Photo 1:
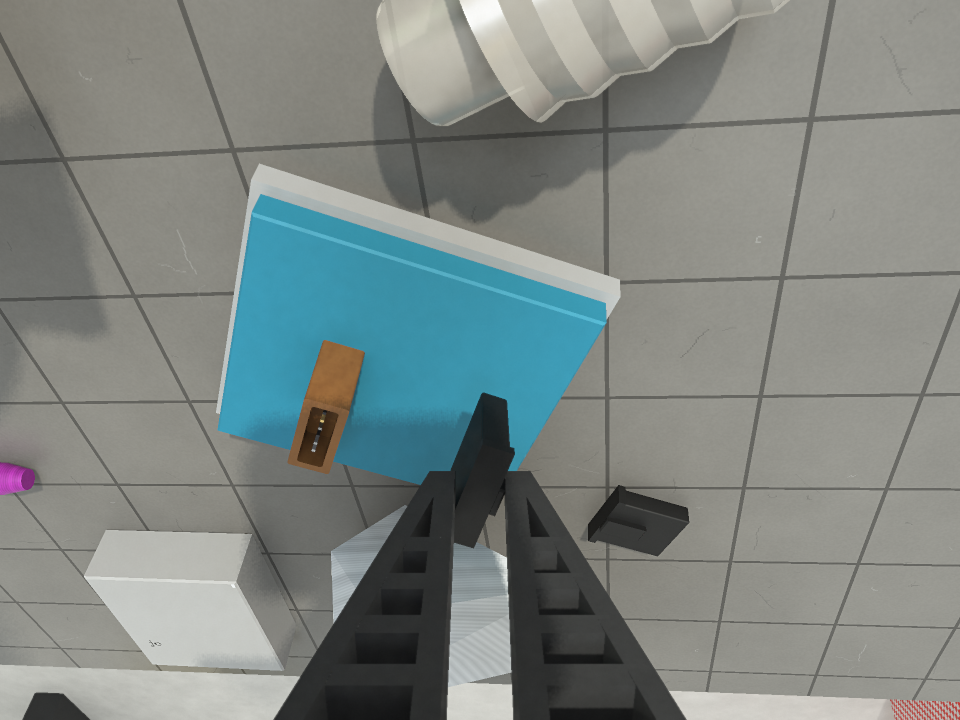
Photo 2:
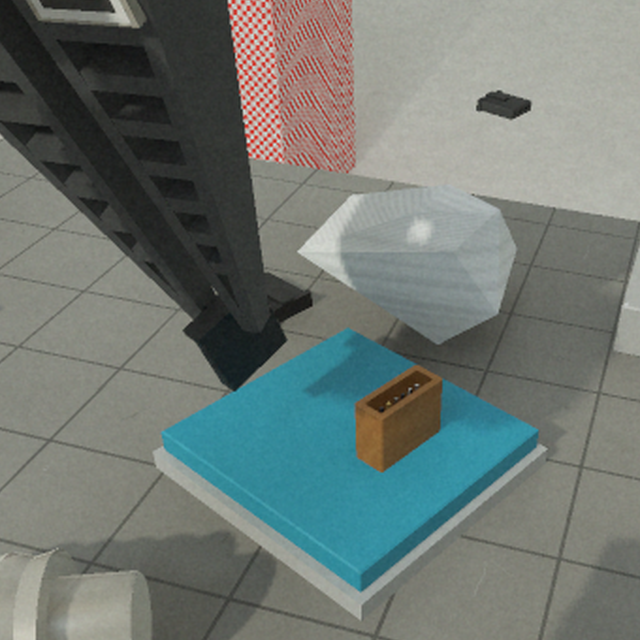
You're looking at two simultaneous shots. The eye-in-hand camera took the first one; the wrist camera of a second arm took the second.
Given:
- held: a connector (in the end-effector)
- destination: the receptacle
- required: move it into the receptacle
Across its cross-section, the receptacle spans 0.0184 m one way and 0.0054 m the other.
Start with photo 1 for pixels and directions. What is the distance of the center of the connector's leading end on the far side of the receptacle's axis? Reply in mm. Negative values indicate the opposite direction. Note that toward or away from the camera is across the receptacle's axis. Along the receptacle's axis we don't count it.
-16.3
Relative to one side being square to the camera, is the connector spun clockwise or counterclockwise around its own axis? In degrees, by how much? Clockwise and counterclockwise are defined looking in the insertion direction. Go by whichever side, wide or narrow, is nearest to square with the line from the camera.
Clockwise, 19.5°
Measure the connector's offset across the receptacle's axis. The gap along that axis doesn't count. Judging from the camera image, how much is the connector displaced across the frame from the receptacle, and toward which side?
30.2 mm toward the right
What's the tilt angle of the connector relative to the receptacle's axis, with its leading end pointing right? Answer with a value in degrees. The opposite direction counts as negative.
-0.7
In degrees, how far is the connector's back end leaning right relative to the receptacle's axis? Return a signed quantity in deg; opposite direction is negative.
0.7
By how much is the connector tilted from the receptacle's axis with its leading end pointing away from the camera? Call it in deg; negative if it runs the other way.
20.7
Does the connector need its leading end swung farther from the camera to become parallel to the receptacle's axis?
No
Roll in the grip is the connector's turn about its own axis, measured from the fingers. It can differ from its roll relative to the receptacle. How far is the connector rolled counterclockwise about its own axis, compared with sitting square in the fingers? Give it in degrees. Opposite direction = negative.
-19.8
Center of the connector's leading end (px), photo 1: (478, 435)
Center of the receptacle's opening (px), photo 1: (317, 438)
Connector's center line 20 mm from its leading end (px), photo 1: (478, 497)
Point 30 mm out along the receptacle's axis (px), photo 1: (278, 570)
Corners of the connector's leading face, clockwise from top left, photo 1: (482, 391), (507, 399), (474, 478), (449, 471)
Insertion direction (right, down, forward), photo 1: [0.09, -0.70, 0.71]
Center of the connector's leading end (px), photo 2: (255, 362)
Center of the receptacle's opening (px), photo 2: (399, 391)
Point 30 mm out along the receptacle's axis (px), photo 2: (400, 280)
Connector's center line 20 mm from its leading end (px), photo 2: (223, 306)
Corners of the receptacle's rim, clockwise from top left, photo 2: (364, 403), (416, 370), (433, 379), (381, 413)
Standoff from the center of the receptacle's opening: 4.8 mm
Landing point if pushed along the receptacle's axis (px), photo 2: (257, 378)
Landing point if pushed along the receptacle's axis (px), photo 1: (480, 416)
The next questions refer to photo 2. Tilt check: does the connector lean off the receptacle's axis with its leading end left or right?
Right
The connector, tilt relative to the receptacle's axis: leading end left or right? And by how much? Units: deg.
Right, 14.0°
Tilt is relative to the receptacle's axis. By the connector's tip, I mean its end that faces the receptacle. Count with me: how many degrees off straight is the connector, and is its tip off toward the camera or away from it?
15.4 degrees, away from the camera.
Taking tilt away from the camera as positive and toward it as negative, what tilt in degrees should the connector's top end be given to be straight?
+15.4°
